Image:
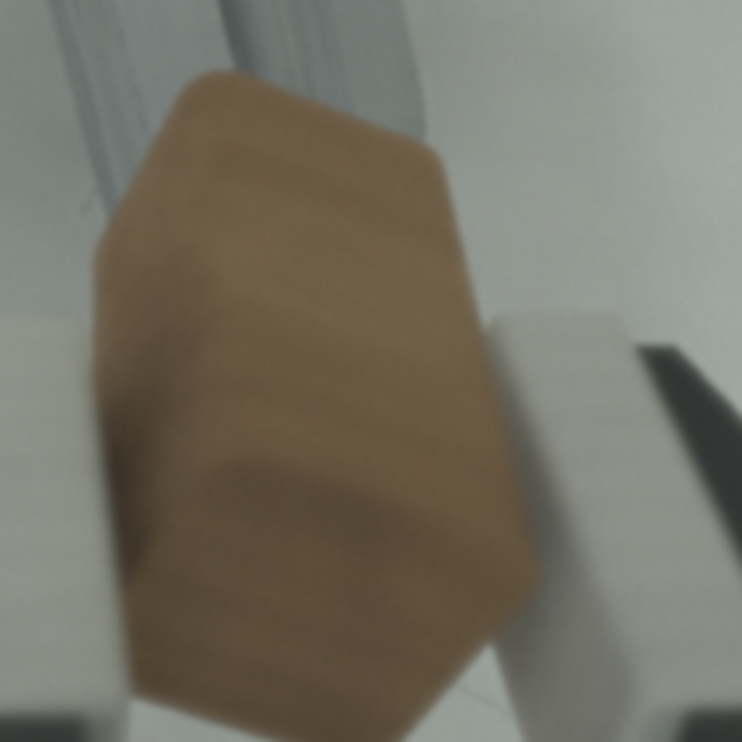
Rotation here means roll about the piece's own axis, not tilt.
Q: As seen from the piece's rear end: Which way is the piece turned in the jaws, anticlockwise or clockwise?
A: Clockwise
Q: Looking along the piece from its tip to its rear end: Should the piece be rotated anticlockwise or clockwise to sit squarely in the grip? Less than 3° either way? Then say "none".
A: Clockwise
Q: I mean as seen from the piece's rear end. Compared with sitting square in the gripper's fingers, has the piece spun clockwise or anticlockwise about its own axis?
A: Clockwise
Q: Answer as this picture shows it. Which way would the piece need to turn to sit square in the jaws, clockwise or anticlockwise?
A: Anticlockwise
